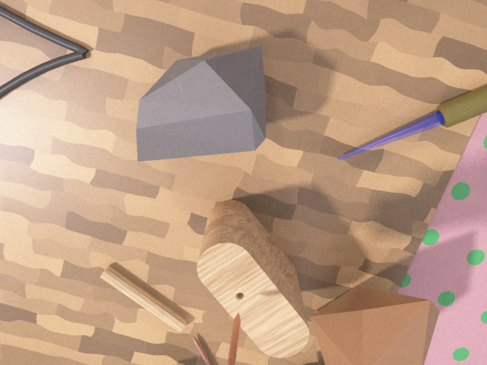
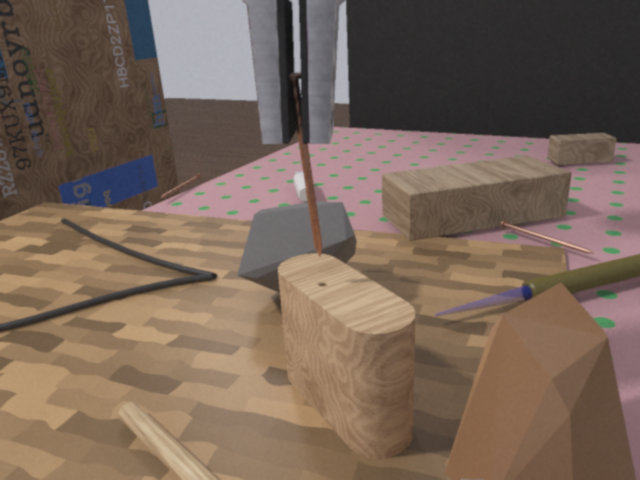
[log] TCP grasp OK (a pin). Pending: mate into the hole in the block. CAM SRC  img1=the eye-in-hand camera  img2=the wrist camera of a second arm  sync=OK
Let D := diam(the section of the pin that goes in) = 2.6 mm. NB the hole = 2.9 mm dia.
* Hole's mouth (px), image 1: (240, 296)
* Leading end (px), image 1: (238, 313)
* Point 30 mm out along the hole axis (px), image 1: (238, 349)
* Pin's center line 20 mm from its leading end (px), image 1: (232, 353)
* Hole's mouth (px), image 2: (323, 283)
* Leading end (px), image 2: (320, 256)
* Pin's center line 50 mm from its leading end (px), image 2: (296, 99)
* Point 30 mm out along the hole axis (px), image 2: (318, 196)
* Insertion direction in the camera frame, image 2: [0.05, 0.92, 0.40]
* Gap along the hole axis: 10.0 mm
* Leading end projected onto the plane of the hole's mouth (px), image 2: (321, 284)
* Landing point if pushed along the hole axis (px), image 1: (238, 297)

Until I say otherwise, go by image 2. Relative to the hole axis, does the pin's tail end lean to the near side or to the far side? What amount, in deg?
Near side, 4°

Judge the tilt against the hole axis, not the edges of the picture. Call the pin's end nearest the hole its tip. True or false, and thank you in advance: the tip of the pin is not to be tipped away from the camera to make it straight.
True

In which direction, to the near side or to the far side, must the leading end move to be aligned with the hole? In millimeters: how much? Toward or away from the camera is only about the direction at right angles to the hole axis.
Far side, 0.3 mm

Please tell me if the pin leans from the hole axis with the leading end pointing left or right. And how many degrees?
Right, 4°

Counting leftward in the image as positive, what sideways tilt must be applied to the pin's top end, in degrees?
-4°

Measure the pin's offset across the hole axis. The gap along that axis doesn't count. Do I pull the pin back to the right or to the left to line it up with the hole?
right

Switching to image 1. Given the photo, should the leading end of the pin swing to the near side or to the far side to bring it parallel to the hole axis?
Far side
